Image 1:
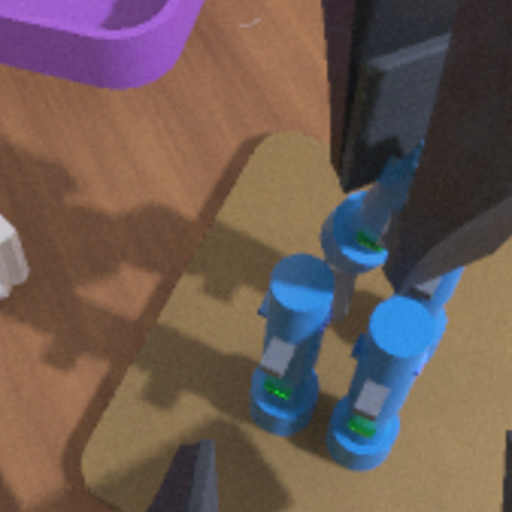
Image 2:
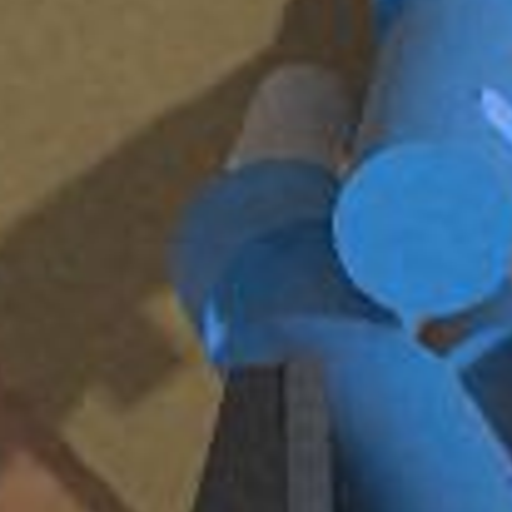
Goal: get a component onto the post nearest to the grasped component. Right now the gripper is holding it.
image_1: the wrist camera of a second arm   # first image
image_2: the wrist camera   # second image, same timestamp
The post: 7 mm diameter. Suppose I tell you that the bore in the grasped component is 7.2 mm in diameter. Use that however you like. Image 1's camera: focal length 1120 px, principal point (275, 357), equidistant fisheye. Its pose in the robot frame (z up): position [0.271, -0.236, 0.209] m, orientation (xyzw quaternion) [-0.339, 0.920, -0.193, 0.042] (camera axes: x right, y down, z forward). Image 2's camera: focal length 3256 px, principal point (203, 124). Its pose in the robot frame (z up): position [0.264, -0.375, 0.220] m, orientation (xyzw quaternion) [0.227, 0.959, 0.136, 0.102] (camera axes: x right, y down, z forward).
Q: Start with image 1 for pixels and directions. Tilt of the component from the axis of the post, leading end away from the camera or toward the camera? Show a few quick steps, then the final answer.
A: Leading end at (354, 239)
30 mm back along its center line: (400, 203)
If it were straight, that would be at (377, 146)
The difference has a component of 44.8 px toward the camera
At about 5.46 px/mm, that's 44.8 / 5.46 = 8.2 mm
Its tail end leans asin(8.2 / 30) = 16° that way, so its leading end points away from the camera
Answer: away

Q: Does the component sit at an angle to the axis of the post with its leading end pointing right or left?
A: left
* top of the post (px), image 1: (343, 256)
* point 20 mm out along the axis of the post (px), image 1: (355, 200)
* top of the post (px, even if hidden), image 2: (266, 217)
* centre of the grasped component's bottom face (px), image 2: (272, 255)
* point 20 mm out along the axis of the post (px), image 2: (225, 333)
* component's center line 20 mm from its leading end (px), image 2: (351, 382)
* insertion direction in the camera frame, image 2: [0.13, -0.31, 0.94]
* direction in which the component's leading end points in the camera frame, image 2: [-0.20, -0.31, 0.93]
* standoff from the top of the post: 8.4 mm
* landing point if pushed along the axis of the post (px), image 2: (287, 209)
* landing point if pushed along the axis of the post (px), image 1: (349, 261)
